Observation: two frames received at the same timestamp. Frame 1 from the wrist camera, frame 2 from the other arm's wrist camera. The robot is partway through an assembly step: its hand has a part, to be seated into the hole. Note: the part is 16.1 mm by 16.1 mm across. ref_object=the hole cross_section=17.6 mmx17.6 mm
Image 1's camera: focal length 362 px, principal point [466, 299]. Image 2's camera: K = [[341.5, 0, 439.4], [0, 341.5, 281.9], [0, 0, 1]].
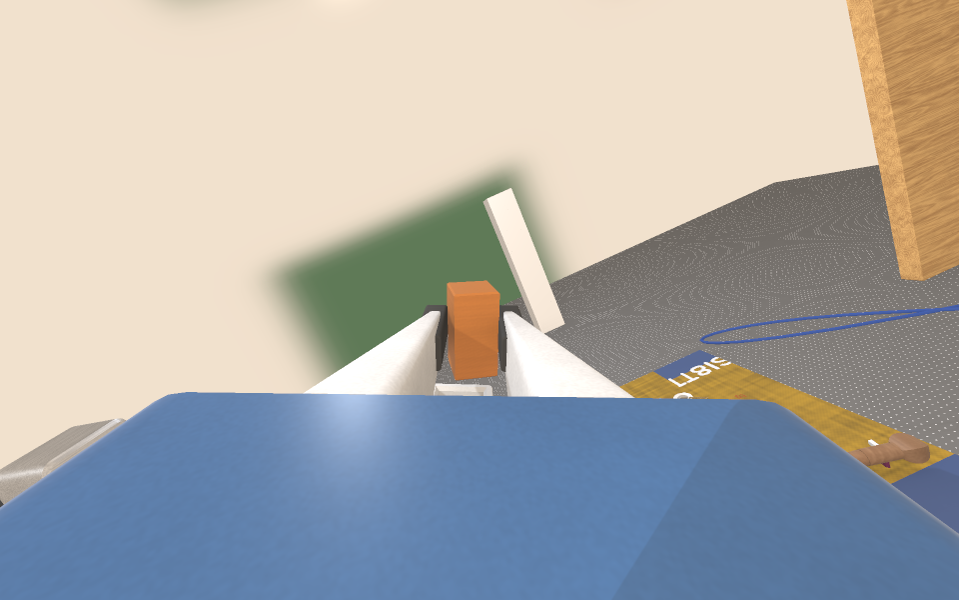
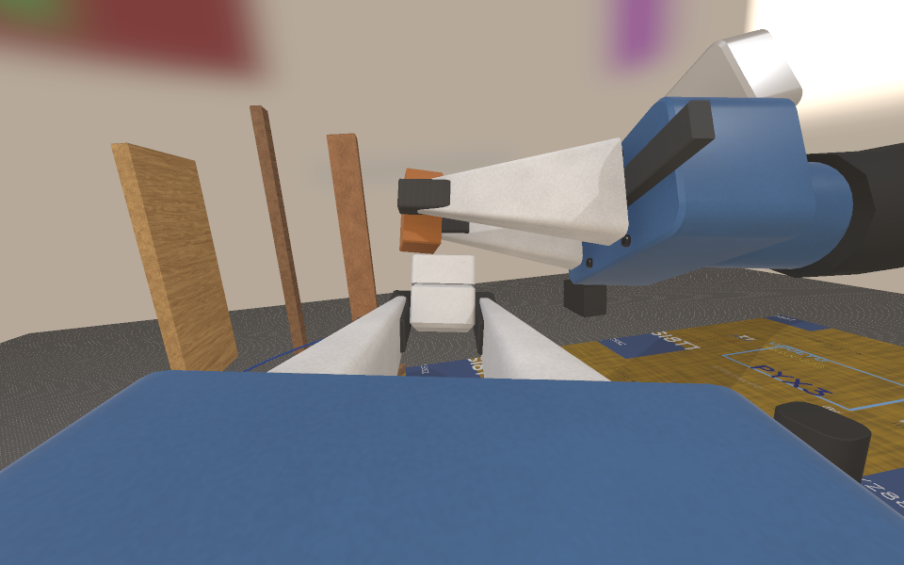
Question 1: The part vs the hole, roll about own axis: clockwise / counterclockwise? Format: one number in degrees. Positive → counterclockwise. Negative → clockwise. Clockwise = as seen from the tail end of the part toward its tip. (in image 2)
13
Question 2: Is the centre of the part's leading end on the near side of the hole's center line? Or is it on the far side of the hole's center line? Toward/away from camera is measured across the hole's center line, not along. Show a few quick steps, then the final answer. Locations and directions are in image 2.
Image 2: tip at [419, 248], hole at [443, 263]
Image 1: tip at [471, 368], hole at [460, 401]
Let g be the gap along the axis, d the offset away from image 2's camera, and s the offset to the right in image 2
s ≈ -10.7 mm
In image 2 it looks 6.3 mm out along the axis: 0.96 g - 0.27 d - 0.01 s = 6.3
In image 1 it looks 4.4 mm across the axis (right is positive): 1.0 d + 0.01 s = 4.4
Solving: g = 7.7 mm, d = 4.5 mm
Answer: Far side
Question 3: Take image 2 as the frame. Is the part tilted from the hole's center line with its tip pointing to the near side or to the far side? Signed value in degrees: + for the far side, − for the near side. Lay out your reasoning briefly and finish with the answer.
Tip at [419, 248]
30 mm back along its center line: [421, 185]
If it were straight, that would be at [421, 185]
The difference has a component of 0.6 px to the near side
At about 1.07 px/mm, that's 0.6 / 1.07 = 0.6 mm
Its tail end leans asin(0.6 / 30) = 1° that way, so its tip points to the far side
Answer: 1
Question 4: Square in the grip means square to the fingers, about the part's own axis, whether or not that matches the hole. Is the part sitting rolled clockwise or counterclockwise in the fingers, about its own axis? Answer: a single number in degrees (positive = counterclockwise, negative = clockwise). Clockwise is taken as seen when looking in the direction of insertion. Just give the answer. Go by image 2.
13
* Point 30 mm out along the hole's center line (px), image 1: [461, 326]
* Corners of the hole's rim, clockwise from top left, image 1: [438, 387], [483, 389], [484, 416], [433, 415]
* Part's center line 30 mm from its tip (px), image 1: [472, 295]
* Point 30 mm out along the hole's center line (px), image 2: [445, 197]
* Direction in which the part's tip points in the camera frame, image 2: [-0.02, 0.98, -0.20]
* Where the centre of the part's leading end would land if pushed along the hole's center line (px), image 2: [418, 265]
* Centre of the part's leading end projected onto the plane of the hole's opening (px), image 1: [471, 385]
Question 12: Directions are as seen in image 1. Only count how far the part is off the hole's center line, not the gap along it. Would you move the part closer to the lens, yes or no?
Yes
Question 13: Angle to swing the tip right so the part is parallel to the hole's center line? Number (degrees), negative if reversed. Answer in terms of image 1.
-1
